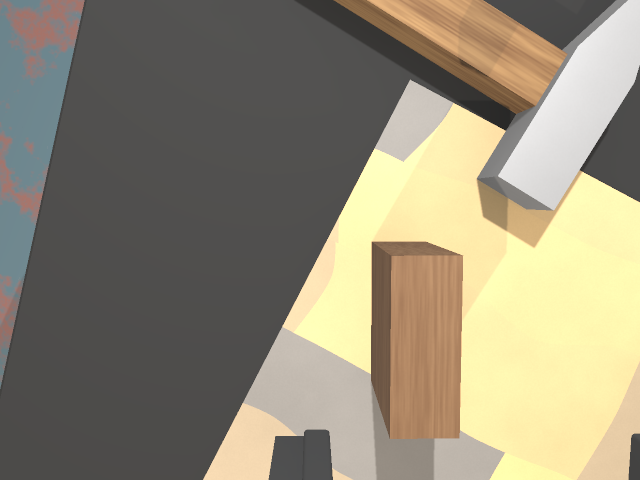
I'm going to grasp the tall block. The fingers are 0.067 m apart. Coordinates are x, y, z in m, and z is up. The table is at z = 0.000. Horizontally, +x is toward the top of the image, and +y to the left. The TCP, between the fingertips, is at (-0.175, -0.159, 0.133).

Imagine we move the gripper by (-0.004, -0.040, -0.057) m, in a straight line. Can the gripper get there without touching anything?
Yes

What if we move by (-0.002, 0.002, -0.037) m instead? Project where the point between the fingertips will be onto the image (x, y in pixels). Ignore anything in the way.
(431, 419)
